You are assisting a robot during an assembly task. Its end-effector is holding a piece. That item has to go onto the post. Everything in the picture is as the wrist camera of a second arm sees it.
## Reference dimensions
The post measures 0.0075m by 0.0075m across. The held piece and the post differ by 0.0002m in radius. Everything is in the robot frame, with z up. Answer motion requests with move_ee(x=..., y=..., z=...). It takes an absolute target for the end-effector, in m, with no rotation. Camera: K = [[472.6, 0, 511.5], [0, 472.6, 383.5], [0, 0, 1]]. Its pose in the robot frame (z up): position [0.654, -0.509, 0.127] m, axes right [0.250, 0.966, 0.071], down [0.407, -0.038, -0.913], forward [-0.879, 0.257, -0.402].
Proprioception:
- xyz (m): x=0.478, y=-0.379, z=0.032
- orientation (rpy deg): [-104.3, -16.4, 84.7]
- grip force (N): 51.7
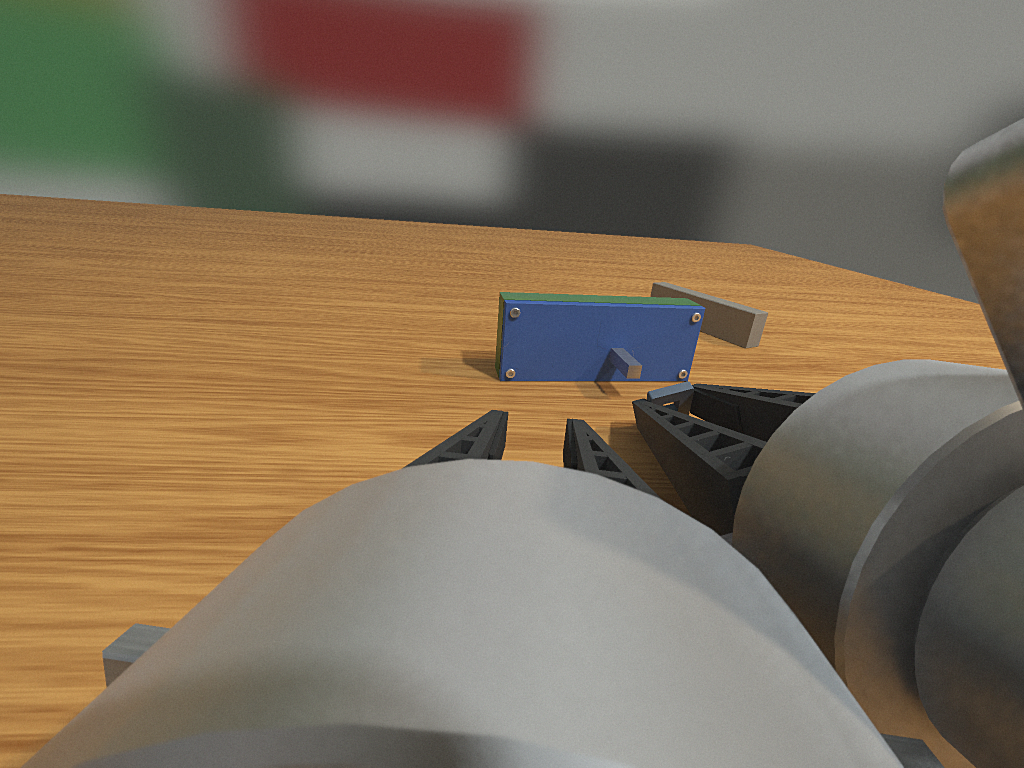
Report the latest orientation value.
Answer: [-104.3, -16.4, 84.7]
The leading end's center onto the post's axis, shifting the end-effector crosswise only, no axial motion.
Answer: move_ee(x=0.478, y=-0.382, z=0.033)
